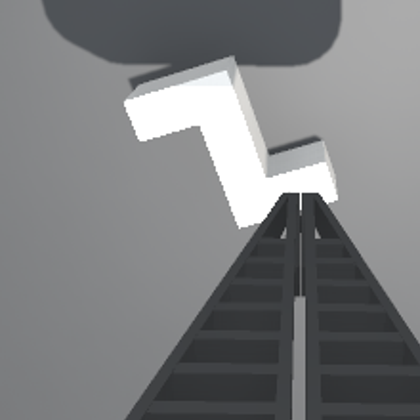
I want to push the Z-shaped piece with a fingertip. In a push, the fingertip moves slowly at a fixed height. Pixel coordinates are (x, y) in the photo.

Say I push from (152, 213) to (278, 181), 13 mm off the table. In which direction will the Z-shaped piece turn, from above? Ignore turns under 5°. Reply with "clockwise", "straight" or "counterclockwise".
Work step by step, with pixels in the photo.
In the photo, it goes mostly right.
The center of mass is at (236, 140).
The push's line passes below the center of mass.
Pushing right, below the center of mass, turns it counterclockwise.
Answer: counterclockwise
